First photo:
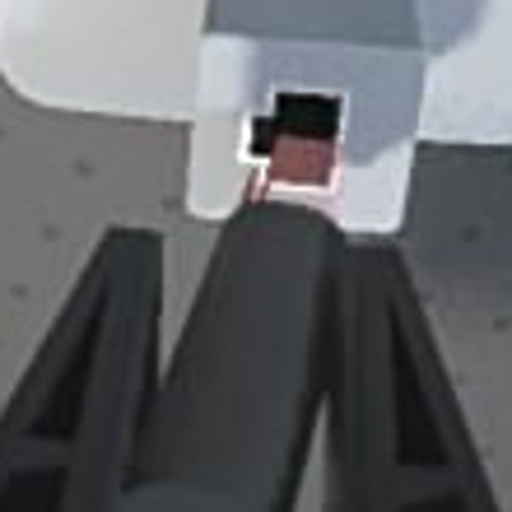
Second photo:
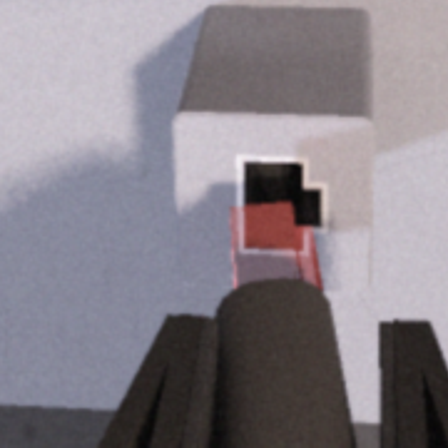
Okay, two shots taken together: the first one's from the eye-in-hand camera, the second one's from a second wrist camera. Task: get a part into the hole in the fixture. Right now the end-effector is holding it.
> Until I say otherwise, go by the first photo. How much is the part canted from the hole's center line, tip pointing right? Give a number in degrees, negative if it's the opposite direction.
+9
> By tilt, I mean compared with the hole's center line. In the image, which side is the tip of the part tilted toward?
Right
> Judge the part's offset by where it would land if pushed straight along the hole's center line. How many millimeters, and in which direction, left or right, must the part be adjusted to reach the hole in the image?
0.7 mm, left
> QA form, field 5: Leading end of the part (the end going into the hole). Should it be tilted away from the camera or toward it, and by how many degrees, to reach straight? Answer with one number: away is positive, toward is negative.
-3°
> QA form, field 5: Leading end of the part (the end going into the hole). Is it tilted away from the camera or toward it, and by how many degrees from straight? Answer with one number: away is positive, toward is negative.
3°
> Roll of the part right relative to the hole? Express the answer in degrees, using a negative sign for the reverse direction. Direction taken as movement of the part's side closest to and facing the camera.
-1
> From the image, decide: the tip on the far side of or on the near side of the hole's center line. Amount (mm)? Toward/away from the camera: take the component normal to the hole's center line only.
Far side, 0.2 mm
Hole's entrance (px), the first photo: [303, 140]
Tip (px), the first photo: [308, 188]
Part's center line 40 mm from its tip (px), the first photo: [220, 475]
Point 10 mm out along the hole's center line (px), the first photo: [301, 199]
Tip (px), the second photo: [262, 247]
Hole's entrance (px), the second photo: [273, 206]
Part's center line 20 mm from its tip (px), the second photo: [278, 389]
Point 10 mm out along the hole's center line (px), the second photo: [266, 261]
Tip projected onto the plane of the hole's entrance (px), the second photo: [267, 204]
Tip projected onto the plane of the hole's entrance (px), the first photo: [309, 142]
